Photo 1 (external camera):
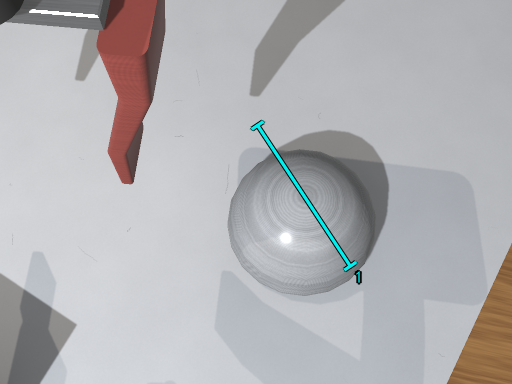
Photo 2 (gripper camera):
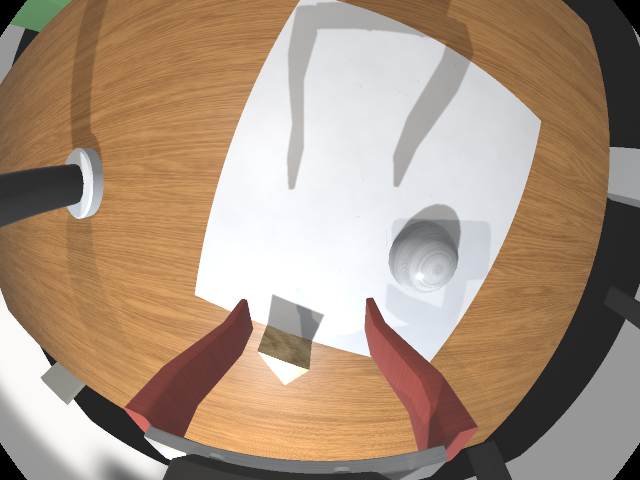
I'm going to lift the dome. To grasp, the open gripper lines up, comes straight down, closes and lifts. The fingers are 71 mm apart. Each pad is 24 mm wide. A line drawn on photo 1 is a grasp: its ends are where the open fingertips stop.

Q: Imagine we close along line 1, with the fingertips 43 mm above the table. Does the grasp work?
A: No
